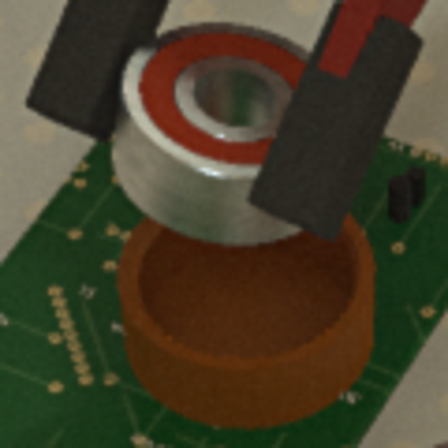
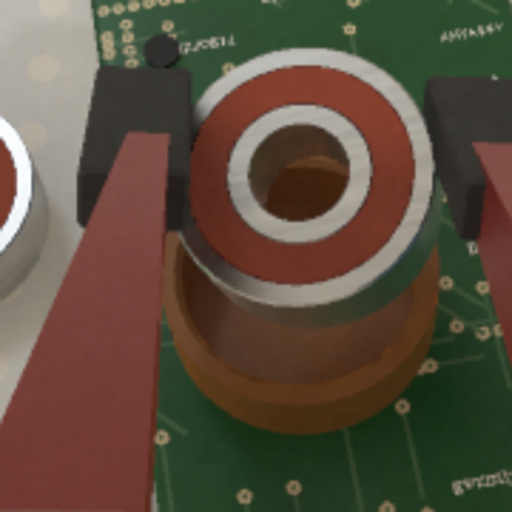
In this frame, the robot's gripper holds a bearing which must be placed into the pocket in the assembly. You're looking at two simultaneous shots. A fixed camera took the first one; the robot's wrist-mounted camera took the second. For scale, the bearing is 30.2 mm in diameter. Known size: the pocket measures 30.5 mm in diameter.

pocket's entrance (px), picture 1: (245, 271)
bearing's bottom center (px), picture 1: (223, 164)
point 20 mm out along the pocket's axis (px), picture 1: (239, 165)
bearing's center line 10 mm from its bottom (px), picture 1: (234, 106)
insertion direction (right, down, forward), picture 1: [0.03, 0.52, 0.86]
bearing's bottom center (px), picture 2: (314, 202)
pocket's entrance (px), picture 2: (298, 268)
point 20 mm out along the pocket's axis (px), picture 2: (291, 201)
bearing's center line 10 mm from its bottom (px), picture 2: (300, 176)
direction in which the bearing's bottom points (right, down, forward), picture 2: [0.20, 0.35, 0.91]
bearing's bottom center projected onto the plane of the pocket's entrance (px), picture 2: (318, 265)
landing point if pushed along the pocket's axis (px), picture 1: (230, 264)

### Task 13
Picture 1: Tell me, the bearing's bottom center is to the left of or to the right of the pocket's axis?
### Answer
left

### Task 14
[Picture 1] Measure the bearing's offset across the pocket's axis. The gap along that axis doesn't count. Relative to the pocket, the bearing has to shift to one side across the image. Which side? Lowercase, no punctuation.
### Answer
right

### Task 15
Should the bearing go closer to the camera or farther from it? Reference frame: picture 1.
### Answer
Closer

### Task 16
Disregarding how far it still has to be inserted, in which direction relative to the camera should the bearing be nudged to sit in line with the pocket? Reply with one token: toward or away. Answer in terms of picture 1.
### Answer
toward

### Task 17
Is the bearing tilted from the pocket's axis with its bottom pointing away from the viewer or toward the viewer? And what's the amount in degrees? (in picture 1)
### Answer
toward, 2°

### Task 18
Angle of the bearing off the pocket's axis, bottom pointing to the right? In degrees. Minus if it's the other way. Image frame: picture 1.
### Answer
-11
